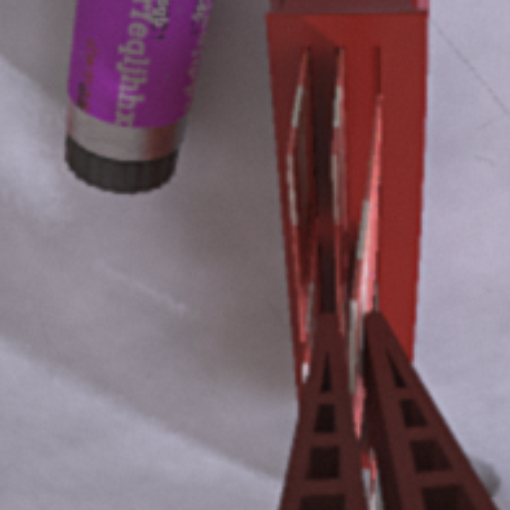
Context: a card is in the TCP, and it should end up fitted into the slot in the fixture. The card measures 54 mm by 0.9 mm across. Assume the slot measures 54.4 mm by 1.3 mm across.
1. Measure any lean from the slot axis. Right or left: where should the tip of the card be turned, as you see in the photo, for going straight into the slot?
left
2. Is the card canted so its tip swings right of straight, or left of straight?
Right
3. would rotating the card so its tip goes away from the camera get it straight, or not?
no
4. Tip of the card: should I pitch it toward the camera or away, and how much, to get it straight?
Toward, 8°
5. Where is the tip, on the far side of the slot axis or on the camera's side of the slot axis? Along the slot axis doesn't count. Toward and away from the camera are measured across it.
Far side
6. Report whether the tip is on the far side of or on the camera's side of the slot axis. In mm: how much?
Far side, 4 mm
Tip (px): [376, 193]
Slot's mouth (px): [375, 137]
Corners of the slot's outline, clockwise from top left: [373, 51], [377, 51], [377, 212], [373, 212]
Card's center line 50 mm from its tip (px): [364, 307]
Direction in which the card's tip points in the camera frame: [0.14, -0.33, 0.93]
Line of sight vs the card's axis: 27°
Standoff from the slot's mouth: 21 mm
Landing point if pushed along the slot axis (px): [375, 149]
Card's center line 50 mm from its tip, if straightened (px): [379, 334]
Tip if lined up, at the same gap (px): [377, 180]
